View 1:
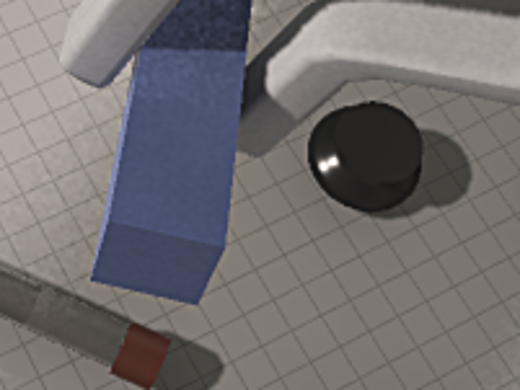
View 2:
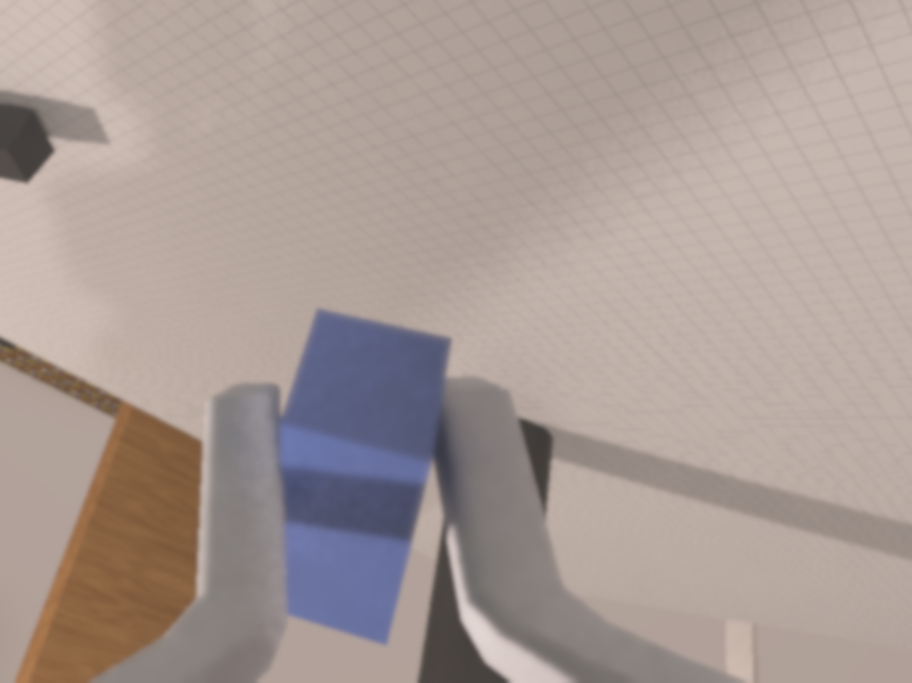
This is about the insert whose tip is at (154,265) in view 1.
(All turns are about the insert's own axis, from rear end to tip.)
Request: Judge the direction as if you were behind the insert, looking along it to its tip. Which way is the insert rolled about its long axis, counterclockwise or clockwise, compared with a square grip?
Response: Clockwise
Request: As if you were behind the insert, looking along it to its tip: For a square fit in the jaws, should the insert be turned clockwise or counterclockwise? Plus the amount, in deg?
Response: Counterclockwise, 18°
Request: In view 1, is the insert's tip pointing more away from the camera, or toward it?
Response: Toward
